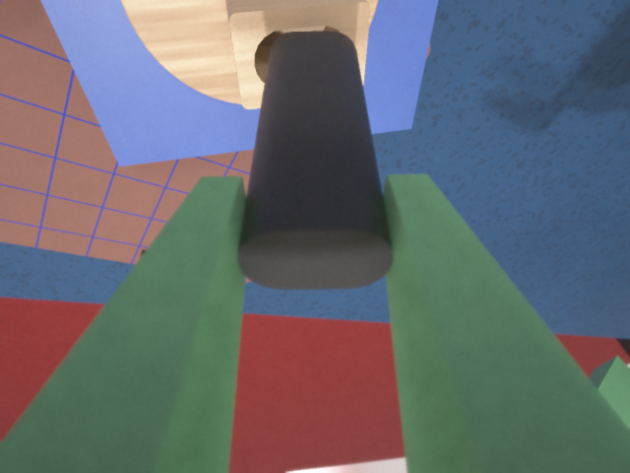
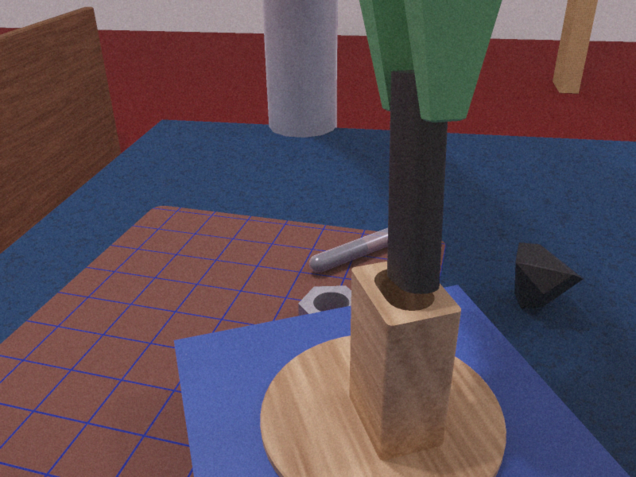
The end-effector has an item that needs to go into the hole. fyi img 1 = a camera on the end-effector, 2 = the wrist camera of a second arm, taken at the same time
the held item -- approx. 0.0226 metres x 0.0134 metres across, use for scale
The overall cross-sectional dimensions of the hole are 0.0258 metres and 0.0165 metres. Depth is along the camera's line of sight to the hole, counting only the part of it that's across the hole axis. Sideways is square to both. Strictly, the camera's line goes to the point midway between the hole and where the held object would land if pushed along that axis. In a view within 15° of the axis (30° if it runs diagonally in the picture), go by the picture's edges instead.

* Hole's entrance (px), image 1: (302, 59)
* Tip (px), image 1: (313, 58)
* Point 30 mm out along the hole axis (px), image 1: (327, 125)
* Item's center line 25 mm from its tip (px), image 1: (313, 109)
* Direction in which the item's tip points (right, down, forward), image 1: [-0.01, -0.73, 0.68]
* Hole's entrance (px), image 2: (403, 288)
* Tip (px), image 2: (412, 280)
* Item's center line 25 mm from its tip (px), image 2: (415, 208)
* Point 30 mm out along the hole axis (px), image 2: (409, 210)
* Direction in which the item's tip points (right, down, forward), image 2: [0.02, 0.95, 0.32]
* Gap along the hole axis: 4 mm
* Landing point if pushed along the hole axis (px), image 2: (411, 290)
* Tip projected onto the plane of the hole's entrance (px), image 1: (310, 51)
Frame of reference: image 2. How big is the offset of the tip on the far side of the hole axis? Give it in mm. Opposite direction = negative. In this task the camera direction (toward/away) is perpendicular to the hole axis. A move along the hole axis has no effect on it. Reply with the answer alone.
-1
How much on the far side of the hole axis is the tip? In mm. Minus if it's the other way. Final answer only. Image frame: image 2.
-1
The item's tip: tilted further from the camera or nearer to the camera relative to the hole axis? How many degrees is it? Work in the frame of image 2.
11° nearer
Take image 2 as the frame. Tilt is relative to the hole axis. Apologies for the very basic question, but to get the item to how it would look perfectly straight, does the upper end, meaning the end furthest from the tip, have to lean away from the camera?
No
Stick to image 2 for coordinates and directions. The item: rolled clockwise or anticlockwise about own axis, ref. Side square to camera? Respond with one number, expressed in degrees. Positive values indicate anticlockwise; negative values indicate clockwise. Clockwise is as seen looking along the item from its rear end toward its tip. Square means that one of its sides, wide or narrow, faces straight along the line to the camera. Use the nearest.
26
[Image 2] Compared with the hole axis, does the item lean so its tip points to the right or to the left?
Right
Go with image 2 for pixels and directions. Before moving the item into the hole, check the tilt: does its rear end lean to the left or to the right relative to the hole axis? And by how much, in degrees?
2° left
